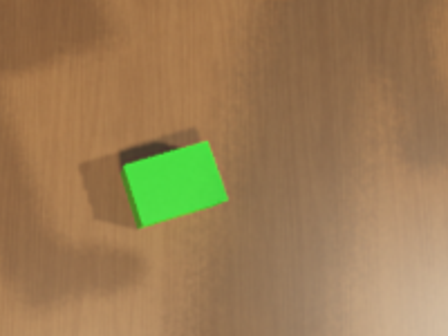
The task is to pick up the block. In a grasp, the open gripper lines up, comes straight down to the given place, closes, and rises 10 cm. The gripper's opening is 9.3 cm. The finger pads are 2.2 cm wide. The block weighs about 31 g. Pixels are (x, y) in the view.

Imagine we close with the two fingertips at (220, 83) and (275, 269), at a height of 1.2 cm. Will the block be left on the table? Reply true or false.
true
